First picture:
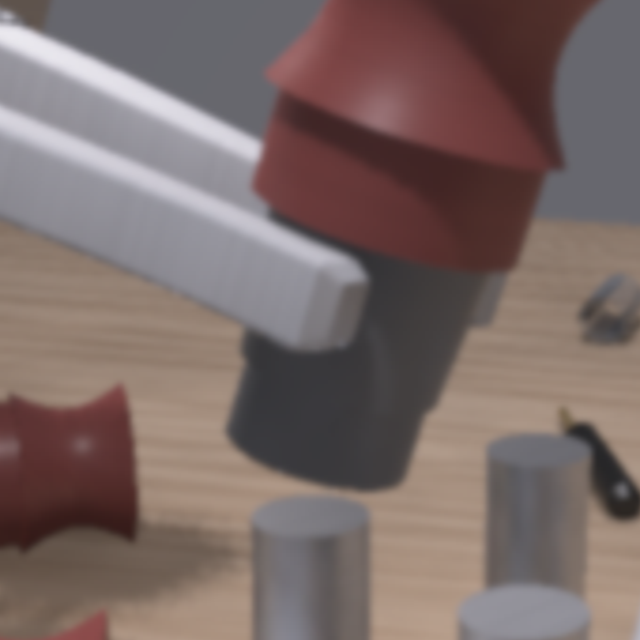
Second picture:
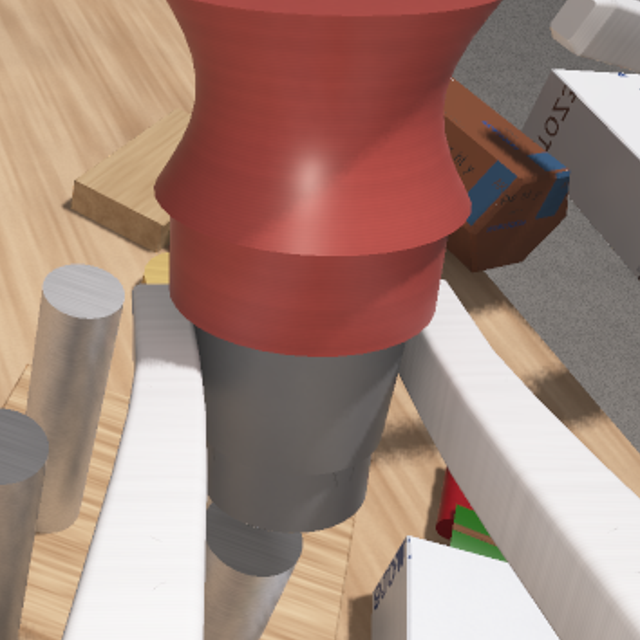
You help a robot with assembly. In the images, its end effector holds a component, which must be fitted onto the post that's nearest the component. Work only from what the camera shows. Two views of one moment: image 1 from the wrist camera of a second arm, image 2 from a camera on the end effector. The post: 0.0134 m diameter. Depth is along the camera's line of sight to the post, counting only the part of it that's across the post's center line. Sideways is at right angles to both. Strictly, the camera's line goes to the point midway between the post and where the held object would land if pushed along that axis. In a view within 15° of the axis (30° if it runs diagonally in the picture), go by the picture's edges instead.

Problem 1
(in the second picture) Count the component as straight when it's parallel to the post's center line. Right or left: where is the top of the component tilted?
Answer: left

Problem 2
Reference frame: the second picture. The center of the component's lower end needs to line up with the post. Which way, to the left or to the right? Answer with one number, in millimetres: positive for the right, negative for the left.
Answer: -1.0

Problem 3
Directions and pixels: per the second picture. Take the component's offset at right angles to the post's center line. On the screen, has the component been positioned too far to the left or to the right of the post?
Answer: It has been positioned too far to the right.

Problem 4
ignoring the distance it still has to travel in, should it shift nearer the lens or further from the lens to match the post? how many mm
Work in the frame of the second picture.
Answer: nearer the lens, 3.0 mm

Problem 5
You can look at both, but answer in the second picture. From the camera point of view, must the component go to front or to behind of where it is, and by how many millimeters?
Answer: To front, 3.0 mm

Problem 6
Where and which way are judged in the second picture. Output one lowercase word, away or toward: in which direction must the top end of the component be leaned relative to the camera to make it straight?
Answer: toward

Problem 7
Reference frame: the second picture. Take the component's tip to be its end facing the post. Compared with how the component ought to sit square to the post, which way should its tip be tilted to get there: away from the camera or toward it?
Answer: Away from the camera
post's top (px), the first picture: (311, 515)
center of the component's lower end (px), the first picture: (316, 454)
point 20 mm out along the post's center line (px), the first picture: (309, 346)
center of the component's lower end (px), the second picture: (283, 480)
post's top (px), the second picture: (252, 532)
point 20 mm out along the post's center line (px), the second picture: (294, 432)
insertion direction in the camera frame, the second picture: [-0.16, 0.73, 0.67]
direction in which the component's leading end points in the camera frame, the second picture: [0.01, 0.87, 0.49]
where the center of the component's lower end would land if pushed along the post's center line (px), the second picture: (266, 519)
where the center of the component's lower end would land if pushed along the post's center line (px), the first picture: (316, 524)
